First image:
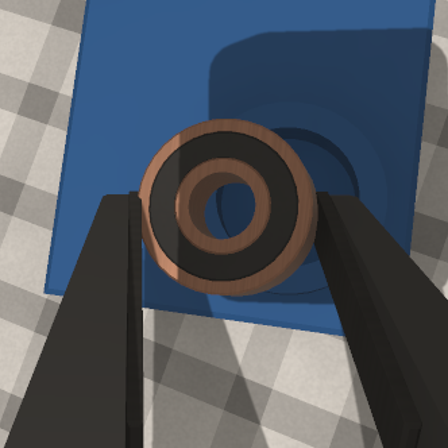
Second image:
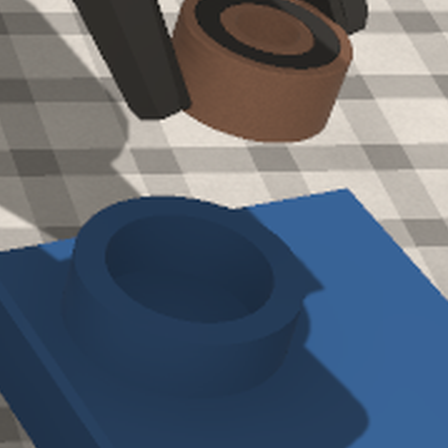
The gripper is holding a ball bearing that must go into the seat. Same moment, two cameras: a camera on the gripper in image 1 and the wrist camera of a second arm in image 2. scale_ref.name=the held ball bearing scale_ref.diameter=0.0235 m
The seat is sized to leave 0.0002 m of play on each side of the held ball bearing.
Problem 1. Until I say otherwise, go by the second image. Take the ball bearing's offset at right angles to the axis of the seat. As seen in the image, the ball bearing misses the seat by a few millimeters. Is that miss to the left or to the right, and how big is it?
To the right, 1 mm
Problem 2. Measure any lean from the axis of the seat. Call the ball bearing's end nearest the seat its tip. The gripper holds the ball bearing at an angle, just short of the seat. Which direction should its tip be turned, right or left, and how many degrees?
Right, 4 degrees
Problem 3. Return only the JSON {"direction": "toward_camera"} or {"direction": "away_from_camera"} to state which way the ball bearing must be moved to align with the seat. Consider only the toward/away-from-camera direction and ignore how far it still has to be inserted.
{"direction": "toward_camera"}
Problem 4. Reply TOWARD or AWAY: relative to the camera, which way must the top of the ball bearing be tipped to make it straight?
TOWARD
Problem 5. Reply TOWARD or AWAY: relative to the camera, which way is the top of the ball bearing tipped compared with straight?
AWAY
